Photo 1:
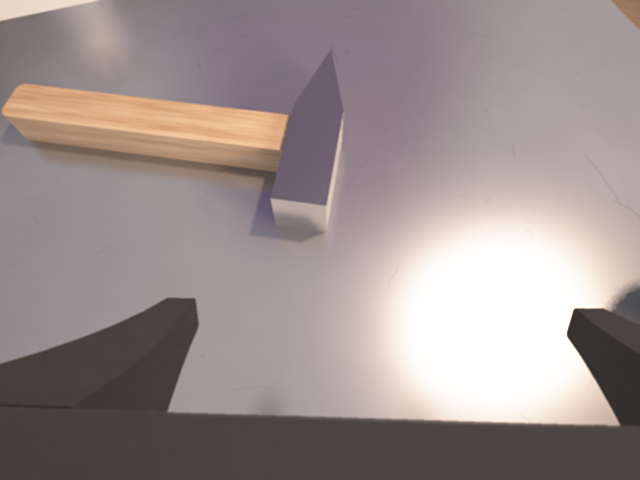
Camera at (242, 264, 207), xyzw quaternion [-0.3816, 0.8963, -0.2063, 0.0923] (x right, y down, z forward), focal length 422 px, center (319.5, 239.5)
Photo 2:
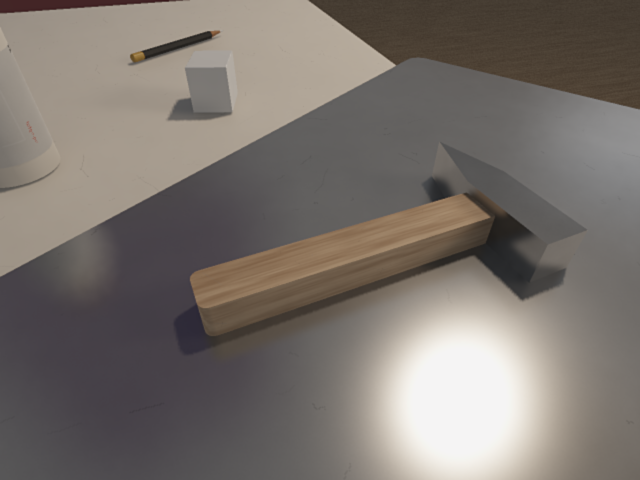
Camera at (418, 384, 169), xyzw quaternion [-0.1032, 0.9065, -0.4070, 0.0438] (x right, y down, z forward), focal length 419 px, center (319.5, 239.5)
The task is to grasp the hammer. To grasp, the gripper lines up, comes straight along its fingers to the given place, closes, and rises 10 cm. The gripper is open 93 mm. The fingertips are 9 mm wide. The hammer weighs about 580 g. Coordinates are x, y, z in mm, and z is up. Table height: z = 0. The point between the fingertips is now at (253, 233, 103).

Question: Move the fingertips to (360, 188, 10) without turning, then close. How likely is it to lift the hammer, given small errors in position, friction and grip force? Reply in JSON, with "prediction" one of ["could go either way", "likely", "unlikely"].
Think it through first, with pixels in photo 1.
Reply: Open fingertips: (193, 173) and (358, 176)
Their height above the table: 10 mm
Way in: clear.
The fingers overlap it by 33 mm from their tips.
Width at the pads: 34 mm
Once gripped, the pads press on it head-on.
Weight: about 580 g
Center of mass: (298, 147)
The pads can hold that.
Answer: {"prediction": "likely"}

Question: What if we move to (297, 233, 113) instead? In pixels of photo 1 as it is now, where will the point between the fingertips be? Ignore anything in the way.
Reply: (264, 189)

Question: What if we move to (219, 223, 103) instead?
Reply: (523, 391)

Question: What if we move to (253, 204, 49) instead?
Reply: (416, 303)

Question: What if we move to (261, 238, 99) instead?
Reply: (347, 311)

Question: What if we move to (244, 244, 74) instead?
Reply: (369, 391)

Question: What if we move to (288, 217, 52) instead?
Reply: (329, 264)
